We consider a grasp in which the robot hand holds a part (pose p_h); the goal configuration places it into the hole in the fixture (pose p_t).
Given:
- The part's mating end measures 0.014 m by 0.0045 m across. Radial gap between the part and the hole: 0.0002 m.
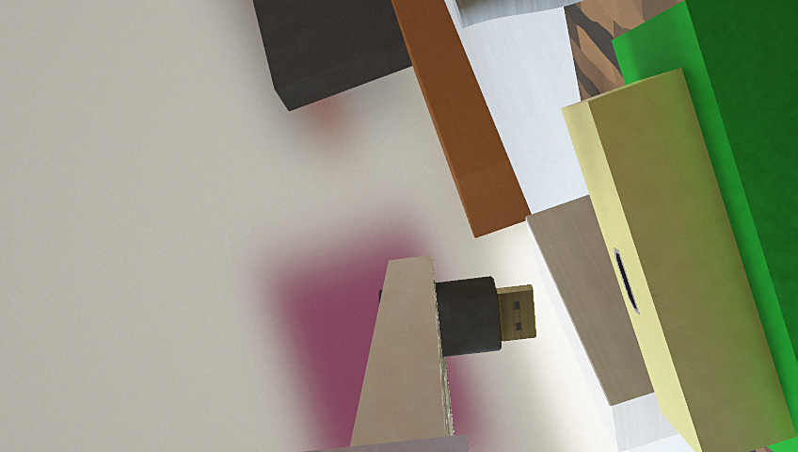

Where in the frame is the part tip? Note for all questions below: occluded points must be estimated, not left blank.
[533, 309]
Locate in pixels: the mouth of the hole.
[625, 280]
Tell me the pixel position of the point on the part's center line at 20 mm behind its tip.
[453, 318]
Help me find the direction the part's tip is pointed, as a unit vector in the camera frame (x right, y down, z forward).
[0.99, -0.12, -0.06]
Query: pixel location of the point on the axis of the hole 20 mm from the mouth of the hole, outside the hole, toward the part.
[546, 306]
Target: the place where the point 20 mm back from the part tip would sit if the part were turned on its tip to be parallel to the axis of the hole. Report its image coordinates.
[457, 334]
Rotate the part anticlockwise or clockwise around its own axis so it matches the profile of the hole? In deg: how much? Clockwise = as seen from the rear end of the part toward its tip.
anticlockwise, 19.1°
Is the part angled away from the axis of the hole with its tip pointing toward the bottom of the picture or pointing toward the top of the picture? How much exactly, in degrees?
down, 11.9°
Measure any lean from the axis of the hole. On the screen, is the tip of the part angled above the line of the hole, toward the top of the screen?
No
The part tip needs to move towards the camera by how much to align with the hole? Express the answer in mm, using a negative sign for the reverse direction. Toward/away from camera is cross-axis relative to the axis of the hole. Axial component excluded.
+3
